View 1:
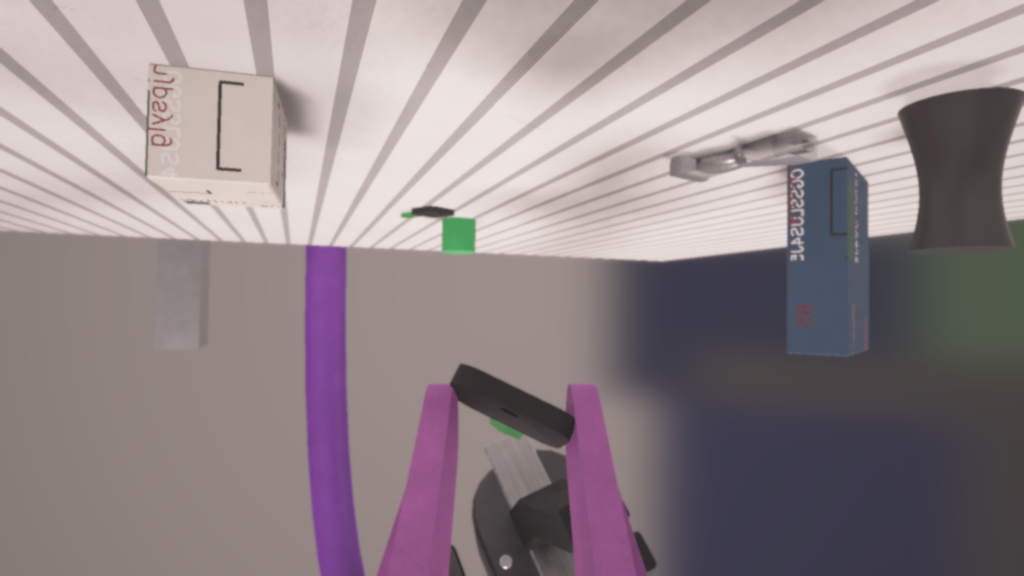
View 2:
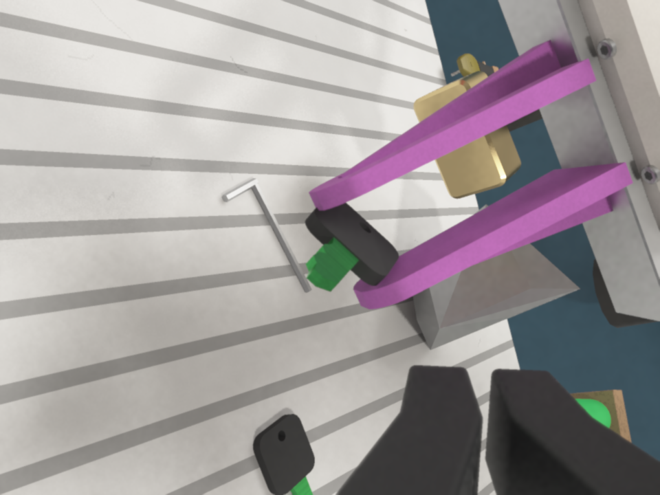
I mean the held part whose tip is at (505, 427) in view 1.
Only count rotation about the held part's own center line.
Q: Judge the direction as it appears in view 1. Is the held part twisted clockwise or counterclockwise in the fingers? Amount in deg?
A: clockwise, 26°
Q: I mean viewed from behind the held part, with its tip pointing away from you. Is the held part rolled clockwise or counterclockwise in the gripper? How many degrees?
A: clockwise, 26°
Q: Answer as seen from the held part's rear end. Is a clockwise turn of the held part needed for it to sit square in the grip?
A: no
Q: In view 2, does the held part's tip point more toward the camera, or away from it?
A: toward
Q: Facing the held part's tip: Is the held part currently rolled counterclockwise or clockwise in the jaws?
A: counterclockwise
